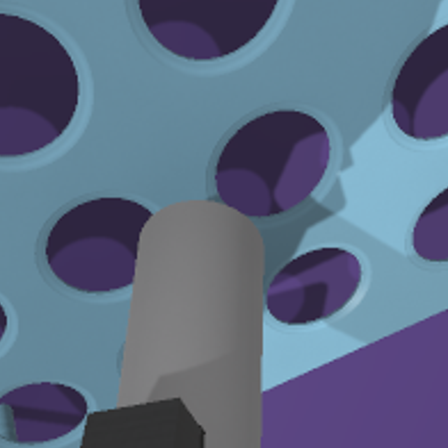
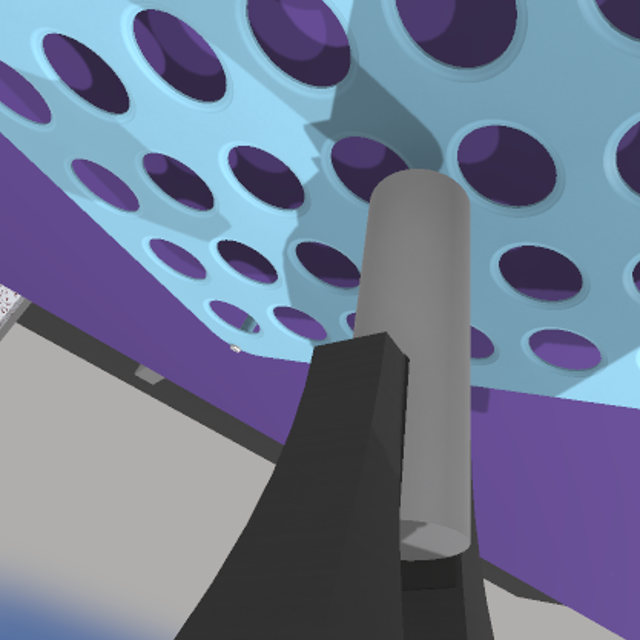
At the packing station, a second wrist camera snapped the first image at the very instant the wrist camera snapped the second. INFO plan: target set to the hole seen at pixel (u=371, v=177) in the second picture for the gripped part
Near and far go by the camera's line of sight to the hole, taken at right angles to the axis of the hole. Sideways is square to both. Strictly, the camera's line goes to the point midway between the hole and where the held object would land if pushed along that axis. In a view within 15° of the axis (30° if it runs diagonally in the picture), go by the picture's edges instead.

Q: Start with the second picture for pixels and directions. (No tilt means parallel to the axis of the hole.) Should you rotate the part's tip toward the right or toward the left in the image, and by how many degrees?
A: Toward the right, 15.1°

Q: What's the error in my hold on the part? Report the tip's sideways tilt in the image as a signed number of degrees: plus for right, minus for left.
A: -15.1°

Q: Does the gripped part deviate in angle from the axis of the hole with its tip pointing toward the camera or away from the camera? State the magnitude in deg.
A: away, 11.2°

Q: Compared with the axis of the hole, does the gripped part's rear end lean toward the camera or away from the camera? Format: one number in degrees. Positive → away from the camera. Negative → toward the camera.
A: -11.2

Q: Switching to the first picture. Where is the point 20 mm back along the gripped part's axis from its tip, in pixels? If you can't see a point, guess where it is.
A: [194, 341]

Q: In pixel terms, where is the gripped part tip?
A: [201, 249]

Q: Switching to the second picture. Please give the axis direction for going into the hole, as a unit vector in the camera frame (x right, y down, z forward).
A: [0.34, -0.84, 0.43]

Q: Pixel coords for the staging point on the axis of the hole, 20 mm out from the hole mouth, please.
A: [335, 242]

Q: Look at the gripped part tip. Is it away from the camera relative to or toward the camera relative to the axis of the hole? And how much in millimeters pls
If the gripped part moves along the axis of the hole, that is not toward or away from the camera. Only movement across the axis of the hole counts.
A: toward, 11.8 mm

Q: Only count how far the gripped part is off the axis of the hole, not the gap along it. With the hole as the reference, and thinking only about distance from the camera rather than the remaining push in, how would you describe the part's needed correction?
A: Further from the camera

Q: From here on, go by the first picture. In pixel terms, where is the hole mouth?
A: [275, 170]

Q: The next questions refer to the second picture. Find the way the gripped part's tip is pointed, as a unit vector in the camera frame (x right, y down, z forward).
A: [0.03, -0.85, 0.52]

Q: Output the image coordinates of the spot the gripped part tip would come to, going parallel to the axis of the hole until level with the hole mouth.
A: [436, 175]

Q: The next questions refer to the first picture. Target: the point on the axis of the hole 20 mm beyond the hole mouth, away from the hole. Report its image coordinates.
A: [314, 243]

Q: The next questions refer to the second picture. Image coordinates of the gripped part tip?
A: [420, 209]

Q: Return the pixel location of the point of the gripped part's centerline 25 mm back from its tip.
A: [414, 304]

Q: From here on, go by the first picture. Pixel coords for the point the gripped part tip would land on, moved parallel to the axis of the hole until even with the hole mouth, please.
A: [186, 212]
